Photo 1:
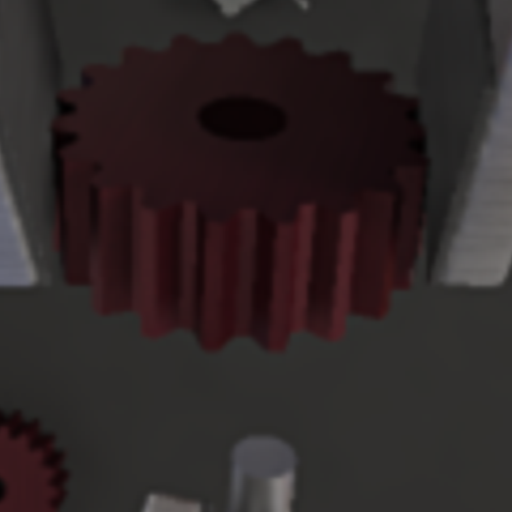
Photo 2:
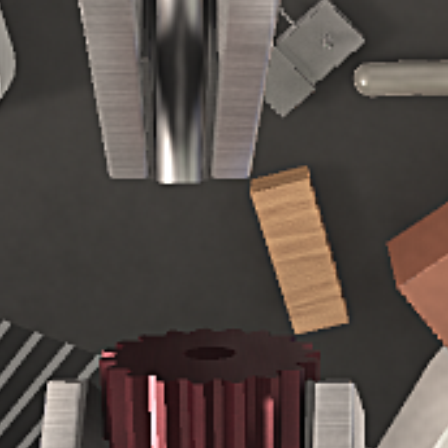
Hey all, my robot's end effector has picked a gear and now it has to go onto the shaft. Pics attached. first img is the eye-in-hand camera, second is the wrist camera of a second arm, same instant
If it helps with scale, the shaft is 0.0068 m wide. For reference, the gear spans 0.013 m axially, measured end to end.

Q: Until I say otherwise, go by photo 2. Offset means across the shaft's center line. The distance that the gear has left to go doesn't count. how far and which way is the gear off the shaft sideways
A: 4.8 mm right
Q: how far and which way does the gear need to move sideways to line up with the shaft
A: 4.8 mm left
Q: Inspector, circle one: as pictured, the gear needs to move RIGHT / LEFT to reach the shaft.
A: Left
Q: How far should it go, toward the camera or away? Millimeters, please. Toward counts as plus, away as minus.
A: -1.0 mm
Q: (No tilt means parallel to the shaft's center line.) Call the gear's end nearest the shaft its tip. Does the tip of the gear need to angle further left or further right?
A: Further right
